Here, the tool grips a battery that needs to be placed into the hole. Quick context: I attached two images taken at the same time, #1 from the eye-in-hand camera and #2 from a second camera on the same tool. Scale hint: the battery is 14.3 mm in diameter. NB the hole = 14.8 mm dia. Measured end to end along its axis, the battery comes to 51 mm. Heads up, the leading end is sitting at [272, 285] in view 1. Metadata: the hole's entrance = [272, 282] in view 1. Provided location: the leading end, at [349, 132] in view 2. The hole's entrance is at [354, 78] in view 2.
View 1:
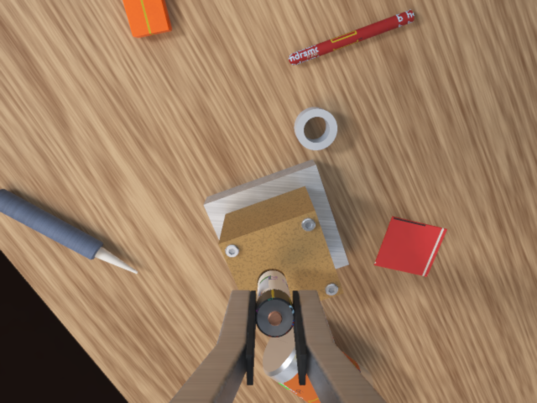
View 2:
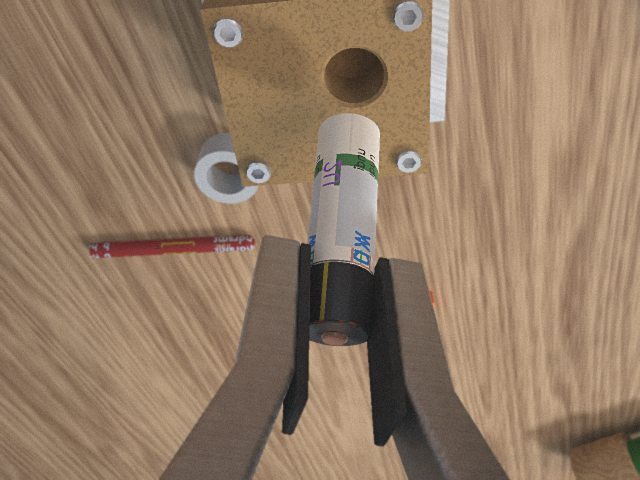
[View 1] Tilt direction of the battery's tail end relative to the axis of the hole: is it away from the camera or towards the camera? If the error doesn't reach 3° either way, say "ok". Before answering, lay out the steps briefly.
If it were straight, the battery would be seen about 32° from end-on
It's seen about 13° from end-on
Its tail end leans 32 - 13 = 19° towards the camera, so its leading end points away from the camera
=> Towards
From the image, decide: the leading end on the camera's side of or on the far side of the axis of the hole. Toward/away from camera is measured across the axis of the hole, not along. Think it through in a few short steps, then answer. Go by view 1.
View 1: leading end at [272, 285], hole at [272, 282]
View 2: leading end at [349, 132], hole at [354, 78]
Let g be the gap along the axis, d the offset away from view 1's camera, and s the offset to the right in view 1
s ≈ -0.1 mm
In view 1 it looks 1.5 mm out along the axis: 0.52 g + 0.85 d = 1.5
In view 2 it looks 12.2 mm out along the axis: 0.46 g - 0.86 d - 0.23 s = 12.2
Solving: g = 13.9 mm, d = -6.7 mm
=> Camera's side
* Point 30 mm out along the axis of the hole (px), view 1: [274, 317]
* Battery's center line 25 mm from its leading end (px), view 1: [273, 298]
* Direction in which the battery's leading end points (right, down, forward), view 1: [0.00, 0.01, 1.00]
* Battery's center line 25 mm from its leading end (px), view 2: [342, 224]
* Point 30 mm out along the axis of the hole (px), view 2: [357, 147]
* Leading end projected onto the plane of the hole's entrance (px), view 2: [348, 102]
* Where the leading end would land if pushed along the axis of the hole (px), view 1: [271, 270]
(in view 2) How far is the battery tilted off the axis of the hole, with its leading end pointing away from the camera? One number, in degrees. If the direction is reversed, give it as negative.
-18
